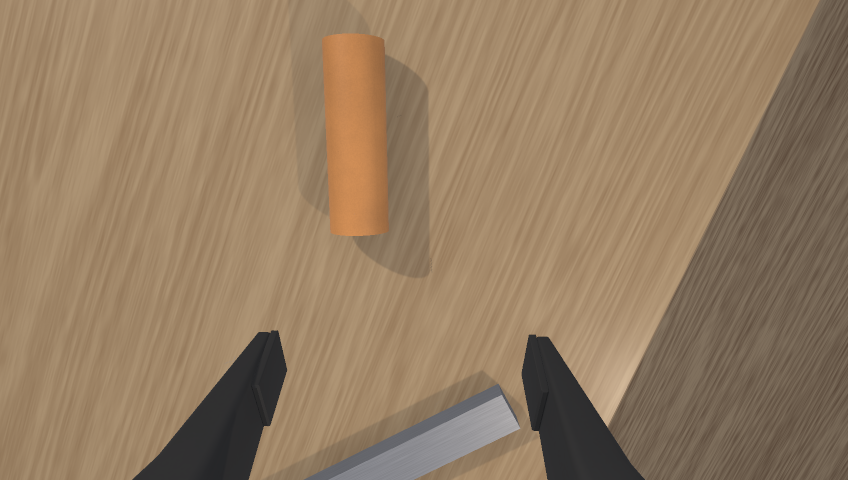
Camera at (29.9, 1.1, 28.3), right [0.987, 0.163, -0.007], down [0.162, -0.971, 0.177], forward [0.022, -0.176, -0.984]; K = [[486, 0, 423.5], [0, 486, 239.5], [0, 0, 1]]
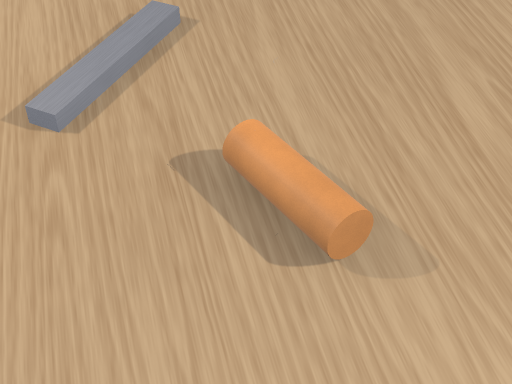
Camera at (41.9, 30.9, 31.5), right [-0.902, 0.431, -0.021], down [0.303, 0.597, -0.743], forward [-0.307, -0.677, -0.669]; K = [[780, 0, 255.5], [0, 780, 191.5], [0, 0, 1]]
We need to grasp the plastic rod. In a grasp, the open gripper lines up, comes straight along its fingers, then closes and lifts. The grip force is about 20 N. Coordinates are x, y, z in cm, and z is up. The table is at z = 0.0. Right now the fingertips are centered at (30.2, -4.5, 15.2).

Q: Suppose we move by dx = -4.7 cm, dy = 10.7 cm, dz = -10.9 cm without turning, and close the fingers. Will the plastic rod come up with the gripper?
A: No
